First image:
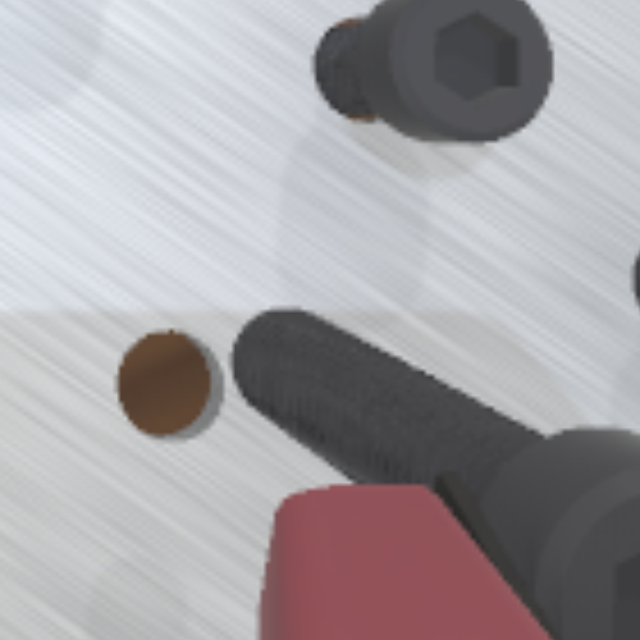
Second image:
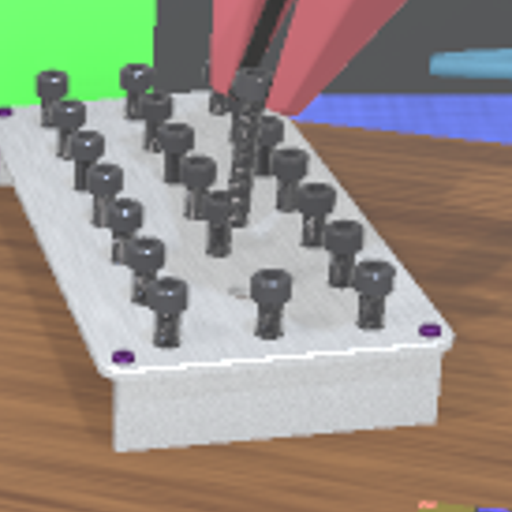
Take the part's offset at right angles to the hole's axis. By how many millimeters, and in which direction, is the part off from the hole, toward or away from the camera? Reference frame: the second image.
2.6 mm toward the camera

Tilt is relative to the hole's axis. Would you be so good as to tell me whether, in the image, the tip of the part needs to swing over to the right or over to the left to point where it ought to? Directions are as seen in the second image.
It needs to swing 5° over to the right.

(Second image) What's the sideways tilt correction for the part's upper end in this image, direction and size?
Left, 5°

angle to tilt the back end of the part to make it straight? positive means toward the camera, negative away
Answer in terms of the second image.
+4°

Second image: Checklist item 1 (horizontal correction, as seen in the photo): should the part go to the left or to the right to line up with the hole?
Right

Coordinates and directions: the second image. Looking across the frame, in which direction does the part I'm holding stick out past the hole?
To the left.

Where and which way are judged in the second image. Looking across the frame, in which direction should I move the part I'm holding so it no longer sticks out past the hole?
To the right.
